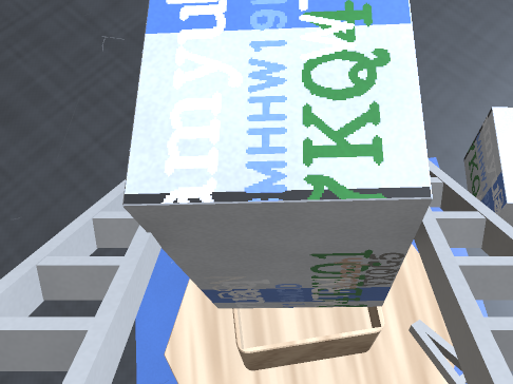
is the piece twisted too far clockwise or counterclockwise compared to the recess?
clockwise
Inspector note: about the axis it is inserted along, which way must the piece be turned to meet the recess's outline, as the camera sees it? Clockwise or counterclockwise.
counterclockwise
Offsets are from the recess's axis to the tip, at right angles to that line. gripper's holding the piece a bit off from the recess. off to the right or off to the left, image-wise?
to the left
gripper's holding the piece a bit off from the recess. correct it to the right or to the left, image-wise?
to the right
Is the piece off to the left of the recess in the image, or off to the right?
It's off to the left.
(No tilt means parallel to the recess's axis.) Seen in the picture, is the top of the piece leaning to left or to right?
left
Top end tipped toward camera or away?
toward
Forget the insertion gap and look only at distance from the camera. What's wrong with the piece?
Too close to the camera.
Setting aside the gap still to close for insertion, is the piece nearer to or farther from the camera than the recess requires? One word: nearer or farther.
nearer
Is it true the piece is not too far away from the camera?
Yes
